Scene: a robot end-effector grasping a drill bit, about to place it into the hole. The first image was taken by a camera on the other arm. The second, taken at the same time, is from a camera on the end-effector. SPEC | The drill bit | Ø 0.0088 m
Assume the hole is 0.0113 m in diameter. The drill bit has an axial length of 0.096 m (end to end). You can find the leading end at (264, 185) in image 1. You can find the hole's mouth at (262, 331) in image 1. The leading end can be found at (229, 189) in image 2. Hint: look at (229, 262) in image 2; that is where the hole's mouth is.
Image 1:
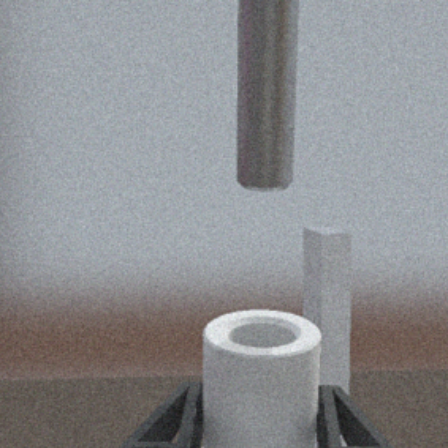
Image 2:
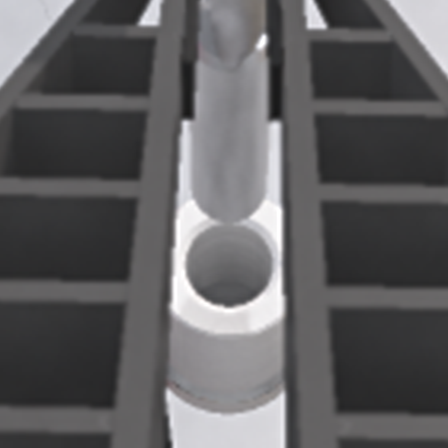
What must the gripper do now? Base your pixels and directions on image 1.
It's lined up and straight, so guide it straight in.
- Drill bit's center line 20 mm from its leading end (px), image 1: (267, 51)
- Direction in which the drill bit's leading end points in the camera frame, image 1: [-0.02, 0.90, 0.44]
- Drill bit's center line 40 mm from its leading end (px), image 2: (231, 42)
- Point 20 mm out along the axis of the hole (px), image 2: (230, 206)
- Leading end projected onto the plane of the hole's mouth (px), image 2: (227, 259)
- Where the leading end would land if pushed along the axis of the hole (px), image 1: (261, 330)

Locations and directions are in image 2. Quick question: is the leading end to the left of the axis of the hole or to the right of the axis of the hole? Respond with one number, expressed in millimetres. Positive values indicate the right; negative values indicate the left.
-0.2
